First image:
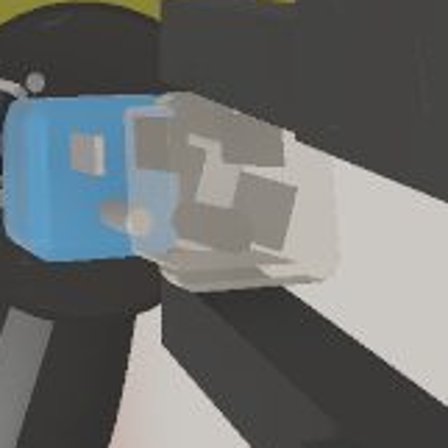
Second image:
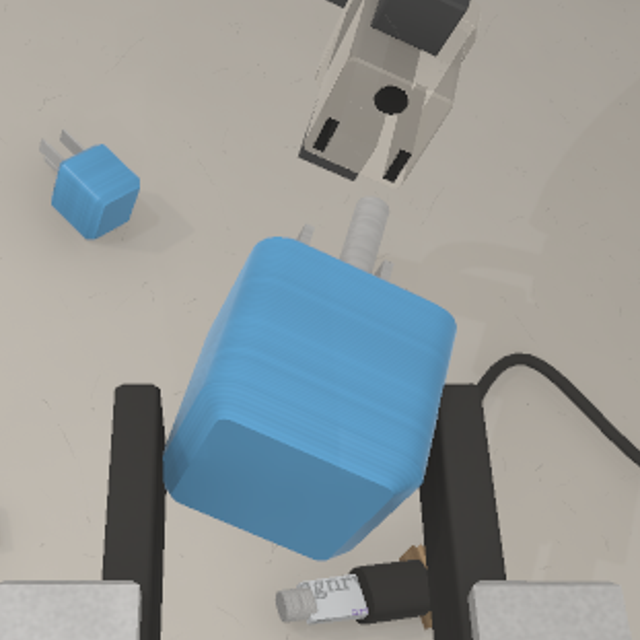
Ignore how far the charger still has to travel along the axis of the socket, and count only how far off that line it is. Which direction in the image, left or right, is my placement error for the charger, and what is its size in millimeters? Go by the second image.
Right, 1.2 mm

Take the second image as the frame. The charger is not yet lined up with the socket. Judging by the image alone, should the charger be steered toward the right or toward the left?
Toward the left

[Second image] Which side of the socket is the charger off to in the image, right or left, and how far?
Right, 1.2 mm

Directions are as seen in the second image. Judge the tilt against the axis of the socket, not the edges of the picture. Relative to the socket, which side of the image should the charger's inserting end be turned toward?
Left

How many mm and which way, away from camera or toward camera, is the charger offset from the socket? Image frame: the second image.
2.4 mm toward the camera.
